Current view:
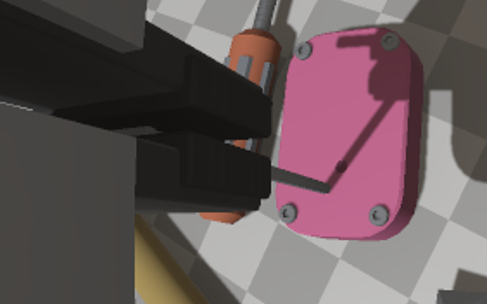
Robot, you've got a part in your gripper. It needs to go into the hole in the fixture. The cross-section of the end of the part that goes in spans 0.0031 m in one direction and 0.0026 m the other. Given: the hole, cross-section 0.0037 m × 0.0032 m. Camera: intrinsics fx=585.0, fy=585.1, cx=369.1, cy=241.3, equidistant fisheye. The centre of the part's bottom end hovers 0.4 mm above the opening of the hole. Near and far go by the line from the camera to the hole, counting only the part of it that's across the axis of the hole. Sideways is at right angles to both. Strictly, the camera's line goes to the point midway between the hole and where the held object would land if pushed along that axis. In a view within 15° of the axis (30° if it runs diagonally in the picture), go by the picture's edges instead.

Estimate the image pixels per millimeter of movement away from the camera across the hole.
3.4

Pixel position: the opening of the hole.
(341, 166)

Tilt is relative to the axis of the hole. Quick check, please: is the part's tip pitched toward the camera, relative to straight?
No

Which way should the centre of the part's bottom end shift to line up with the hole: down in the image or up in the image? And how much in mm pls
6.7 mm up

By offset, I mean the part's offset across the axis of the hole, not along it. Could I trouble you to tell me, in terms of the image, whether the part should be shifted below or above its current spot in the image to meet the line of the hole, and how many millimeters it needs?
Above, 6.7 mm

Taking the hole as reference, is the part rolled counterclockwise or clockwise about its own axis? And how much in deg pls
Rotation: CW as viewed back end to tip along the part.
Hard to tell from this view: probably between 13 degrees clockwise and 26 degrees counterclockwise. I'd look again from closer, or from another side.

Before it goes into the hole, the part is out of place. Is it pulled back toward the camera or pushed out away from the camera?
Pushed out

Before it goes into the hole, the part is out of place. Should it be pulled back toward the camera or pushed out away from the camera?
Pulled back

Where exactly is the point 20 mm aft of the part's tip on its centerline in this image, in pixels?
(298, 181)

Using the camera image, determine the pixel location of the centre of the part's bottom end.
(326, 188)

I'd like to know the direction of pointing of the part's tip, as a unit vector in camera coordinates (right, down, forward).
[0.24, 0.00, 0.97]
